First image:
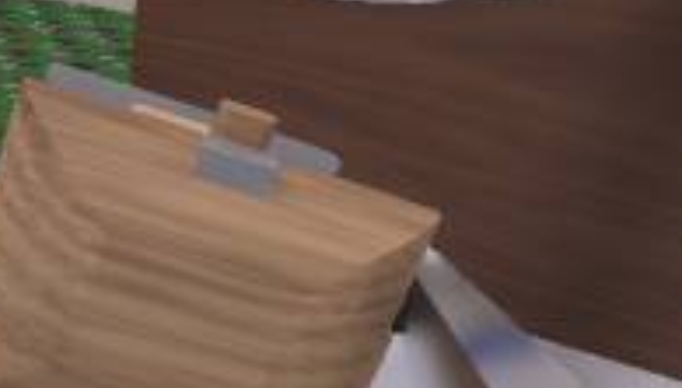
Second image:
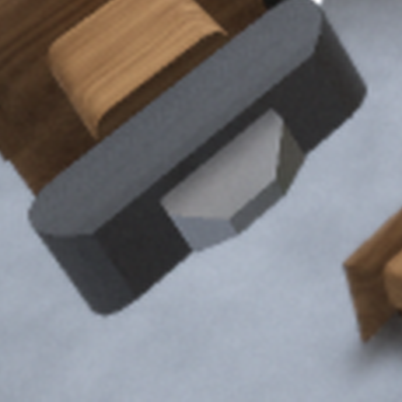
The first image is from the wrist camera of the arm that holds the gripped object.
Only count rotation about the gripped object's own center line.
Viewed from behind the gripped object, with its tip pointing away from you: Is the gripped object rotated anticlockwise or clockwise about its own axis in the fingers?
Clockwise
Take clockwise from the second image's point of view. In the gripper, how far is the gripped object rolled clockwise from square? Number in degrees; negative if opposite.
-18.8
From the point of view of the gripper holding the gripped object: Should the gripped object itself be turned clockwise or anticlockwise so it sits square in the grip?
Anticlockwise
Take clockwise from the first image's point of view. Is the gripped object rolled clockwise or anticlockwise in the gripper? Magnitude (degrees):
Clockwise, 18.8°
